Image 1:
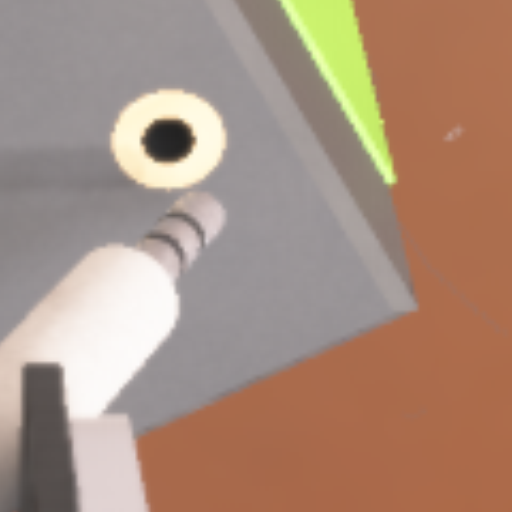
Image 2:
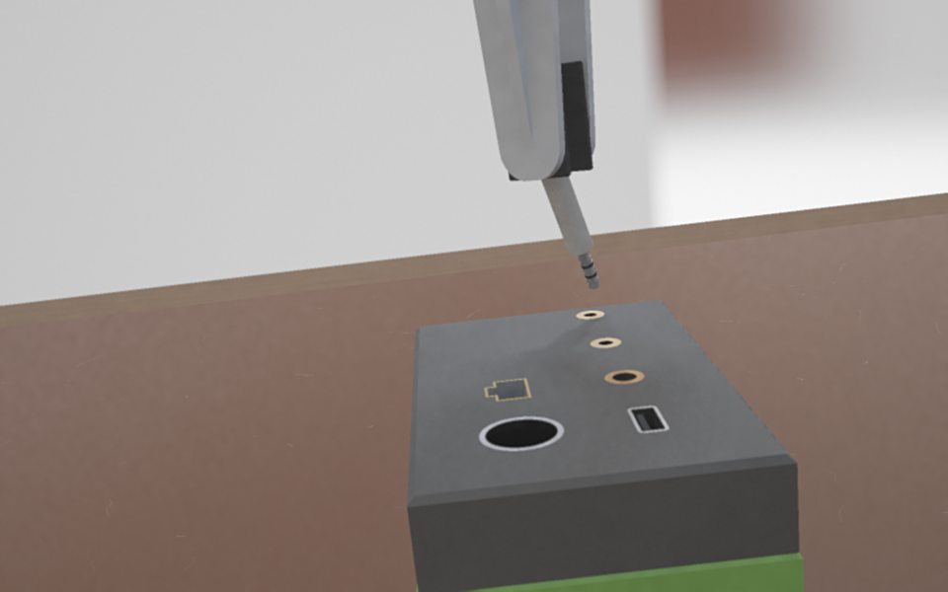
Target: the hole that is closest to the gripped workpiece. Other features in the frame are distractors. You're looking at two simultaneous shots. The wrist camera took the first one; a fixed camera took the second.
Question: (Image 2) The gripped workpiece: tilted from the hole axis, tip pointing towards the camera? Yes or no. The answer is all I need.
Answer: no
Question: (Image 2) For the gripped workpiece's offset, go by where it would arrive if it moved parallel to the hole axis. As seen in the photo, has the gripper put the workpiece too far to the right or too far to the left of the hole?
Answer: It has put it too far to the right.
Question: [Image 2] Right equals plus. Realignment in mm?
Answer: -2.0 mm
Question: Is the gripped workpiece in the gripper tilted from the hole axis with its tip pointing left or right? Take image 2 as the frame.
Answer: right
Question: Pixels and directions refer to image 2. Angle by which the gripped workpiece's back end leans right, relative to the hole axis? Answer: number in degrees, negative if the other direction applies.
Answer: -13
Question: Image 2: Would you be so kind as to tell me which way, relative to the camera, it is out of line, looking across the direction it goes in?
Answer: Away from the camera
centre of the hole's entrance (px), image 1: (168, 140)
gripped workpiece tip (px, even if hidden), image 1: (202, 211)
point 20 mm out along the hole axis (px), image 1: (179, 289)
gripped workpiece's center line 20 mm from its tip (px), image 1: (87, 337)
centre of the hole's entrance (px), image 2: (590, 315)
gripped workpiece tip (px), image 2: (595, 286)
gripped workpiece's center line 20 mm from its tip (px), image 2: (574, 229)
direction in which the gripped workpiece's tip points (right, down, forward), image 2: [0.35, 0.77, 0.54]
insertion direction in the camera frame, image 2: [0.10, 0.96, 0.26]
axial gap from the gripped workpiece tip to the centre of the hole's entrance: 7.8 mm
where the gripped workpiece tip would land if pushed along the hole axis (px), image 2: (597, 313)
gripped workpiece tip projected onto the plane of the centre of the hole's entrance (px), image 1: (197, 156)
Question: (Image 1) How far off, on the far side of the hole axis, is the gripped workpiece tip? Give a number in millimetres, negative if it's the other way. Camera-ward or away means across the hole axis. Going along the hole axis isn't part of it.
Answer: 1.5
